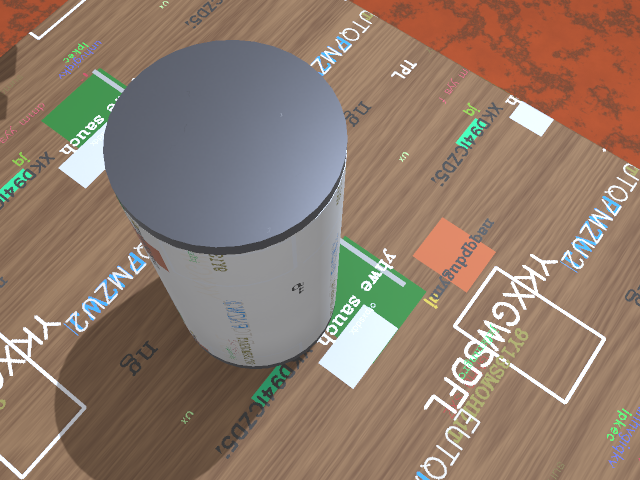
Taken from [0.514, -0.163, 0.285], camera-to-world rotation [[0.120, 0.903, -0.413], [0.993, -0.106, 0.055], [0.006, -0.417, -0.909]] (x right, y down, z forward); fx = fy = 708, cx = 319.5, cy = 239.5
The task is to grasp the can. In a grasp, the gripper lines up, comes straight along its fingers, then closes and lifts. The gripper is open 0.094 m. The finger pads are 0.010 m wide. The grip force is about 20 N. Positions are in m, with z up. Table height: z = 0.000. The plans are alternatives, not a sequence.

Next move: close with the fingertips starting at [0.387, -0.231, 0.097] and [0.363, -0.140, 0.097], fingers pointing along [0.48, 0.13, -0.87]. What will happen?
It slips out as the fingers close.

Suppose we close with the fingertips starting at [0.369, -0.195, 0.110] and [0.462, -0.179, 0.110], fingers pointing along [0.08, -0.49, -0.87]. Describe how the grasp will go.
It's held firmly, and lifts cleanly.

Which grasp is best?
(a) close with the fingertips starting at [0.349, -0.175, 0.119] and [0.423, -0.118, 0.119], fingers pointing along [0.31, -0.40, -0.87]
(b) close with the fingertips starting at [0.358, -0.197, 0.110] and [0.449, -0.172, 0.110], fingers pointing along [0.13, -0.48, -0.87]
(b)

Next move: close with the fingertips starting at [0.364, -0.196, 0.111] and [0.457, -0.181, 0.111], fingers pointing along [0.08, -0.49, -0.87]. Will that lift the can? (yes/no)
yes
